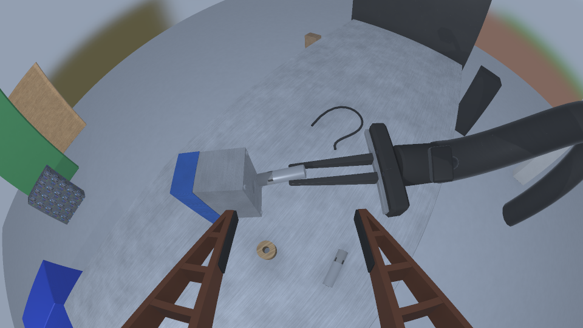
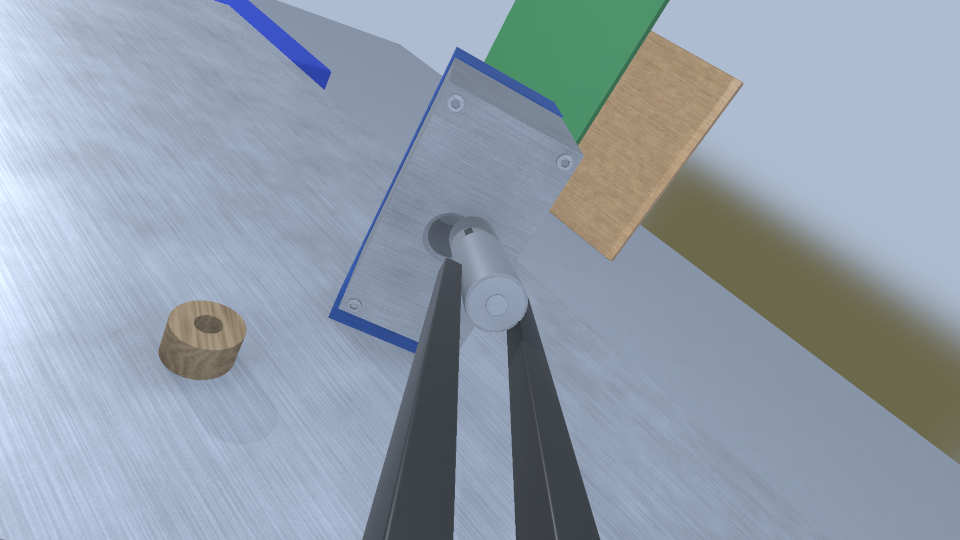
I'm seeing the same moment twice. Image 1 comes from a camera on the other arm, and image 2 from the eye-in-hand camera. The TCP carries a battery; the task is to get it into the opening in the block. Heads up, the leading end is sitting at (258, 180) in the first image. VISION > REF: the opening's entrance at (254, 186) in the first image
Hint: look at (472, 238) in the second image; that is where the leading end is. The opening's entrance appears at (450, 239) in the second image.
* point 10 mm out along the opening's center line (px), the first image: (261, 186)
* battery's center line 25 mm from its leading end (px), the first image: (276, 176)
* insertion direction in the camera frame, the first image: [-1.00, 0.08, 0.03]
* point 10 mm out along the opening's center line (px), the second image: (449, 249)
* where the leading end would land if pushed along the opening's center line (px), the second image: (472, 229)
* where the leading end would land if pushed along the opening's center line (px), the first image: (253, 180)
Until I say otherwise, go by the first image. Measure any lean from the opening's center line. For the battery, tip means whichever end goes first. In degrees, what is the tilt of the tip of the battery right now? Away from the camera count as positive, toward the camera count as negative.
+9°
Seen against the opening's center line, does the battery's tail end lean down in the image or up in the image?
up
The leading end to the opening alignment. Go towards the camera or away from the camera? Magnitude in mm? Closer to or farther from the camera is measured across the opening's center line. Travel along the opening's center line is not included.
4.6 mm away
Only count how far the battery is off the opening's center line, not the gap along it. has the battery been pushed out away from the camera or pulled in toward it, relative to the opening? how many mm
pulled in toward the camera, 4.6 mm
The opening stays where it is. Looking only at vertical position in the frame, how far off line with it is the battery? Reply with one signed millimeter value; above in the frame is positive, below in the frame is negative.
+8.8 mm
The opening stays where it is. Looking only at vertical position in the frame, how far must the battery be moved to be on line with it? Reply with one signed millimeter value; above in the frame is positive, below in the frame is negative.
-8.8 mm
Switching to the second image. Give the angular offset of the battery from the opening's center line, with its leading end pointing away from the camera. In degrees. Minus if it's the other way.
9
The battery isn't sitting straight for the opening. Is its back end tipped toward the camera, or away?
Toward
